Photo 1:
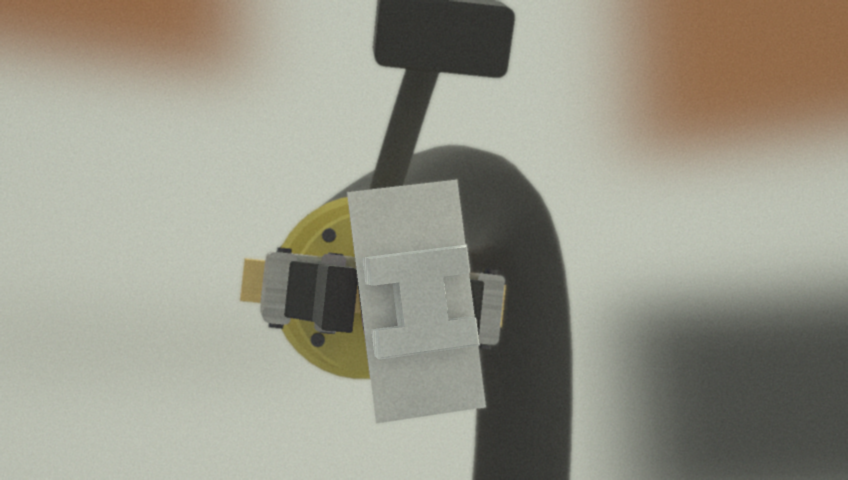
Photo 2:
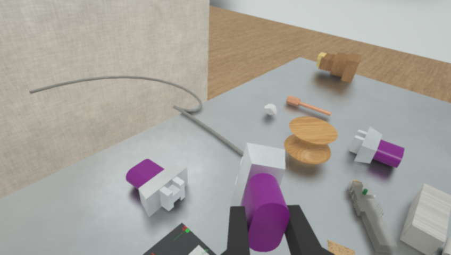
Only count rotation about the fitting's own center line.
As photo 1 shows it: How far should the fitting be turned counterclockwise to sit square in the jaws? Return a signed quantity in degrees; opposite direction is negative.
-13
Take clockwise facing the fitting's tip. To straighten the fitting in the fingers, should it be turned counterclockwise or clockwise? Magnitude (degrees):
Clockwise, 13 degrees
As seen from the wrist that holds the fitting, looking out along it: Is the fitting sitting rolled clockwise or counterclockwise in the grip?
Clockwise
